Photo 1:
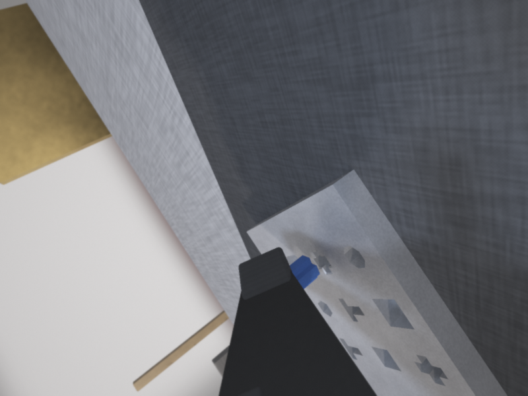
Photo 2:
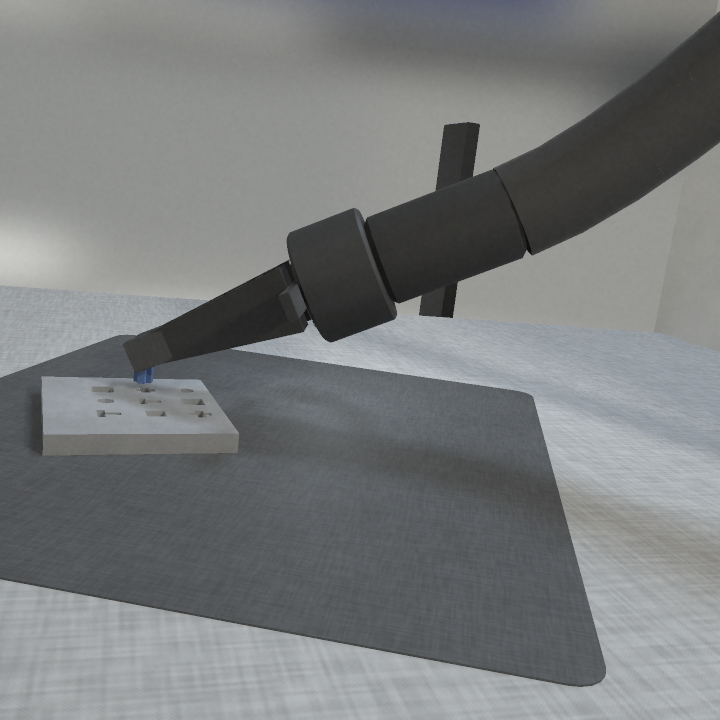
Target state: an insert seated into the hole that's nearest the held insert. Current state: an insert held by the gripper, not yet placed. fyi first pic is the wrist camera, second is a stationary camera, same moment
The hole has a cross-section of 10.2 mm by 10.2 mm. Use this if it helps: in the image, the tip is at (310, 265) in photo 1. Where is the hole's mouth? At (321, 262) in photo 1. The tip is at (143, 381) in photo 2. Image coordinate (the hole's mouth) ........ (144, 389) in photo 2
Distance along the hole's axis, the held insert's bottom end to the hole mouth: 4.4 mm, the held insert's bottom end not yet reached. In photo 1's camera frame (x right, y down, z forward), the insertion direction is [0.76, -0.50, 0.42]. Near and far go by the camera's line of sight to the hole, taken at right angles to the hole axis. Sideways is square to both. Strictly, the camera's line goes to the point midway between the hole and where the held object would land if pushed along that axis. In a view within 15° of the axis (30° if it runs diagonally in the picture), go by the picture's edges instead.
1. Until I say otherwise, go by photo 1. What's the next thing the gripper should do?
Twist the insert 24° anticlockwise, as seen from its tail end. Move the insert 1.8 mm toward the bottom of the picture and 0.6 mm toward the viewer. Then push it straight in.

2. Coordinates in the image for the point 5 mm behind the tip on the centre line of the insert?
(301, 273)

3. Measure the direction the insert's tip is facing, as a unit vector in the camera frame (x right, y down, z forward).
[0.76, -0.50, 0.42]

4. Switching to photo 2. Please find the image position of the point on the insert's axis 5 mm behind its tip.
(143, 373)

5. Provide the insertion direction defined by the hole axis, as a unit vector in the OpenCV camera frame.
[-0.12, 0.97, 0.20]

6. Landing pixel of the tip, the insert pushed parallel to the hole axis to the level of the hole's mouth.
(142, 389)

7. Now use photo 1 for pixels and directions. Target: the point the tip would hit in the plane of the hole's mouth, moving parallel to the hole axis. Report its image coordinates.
(317, 259)

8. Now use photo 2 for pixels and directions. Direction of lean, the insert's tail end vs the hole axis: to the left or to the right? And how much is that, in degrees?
0°

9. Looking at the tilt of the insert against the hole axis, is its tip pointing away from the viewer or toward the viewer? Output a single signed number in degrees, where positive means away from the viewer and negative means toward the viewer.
0
